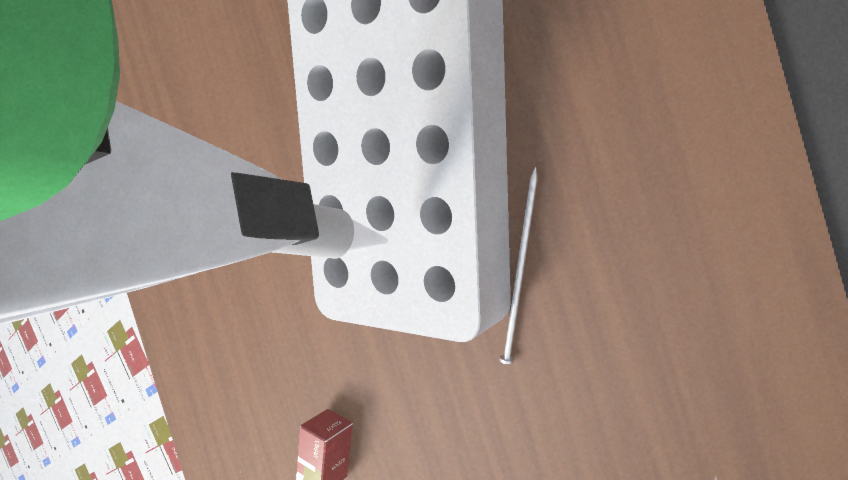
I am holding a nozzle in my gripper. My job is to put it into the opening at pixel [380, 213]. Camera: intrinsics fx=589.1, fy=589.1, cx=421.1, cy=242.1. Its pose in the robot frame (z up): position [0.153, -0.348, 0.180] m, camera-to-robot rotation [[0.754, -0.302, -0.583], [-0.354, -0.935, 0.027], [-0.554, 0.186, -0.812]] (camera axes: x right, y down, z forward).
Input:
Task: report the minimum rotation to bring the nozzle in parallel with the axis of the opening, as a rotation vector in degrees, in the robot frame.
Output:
[16, -2, 0]
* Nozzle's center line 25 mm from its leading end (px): (328, 232)
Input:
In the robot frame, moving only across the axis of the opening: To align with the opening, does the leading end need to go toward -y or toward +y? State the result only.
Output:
+y
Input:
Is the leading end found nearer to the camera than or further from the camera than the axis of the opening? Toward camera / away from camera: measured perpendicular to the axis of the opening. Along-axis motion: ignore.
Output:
Nearer
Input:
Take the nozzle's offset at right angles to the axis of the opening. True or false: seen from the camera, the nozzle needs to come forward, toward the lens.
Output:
False
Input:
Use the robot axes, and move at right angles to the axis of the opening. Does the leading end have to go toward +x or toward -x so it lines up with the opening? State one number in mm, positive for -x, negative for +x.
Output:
6.5
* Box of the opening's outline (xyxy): [366, 195, 394, 231]
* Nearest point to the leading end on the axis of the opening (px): (360, 218)
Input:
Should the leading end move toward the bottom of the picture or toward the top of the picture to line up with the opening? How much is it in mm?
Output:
Up, 9.1 mm
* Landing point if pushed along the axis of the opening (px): (404, 235)
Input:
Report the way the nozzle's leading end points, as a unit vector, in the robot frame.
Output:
[-0.03, -0.28, -0.96]
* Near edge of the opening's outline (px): (393, 209)
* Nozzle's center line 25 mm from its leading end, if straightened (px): (332, 256)
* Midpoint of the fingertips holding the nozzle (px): (265, 225)
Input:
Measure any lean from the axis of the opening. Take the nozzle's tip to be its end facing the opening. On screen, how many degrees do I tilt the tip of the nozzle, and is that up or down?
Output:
16.4°, up
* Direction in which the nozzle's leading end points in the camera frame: [0.61, 0.09, 0.79]
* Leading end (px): (385, 240)
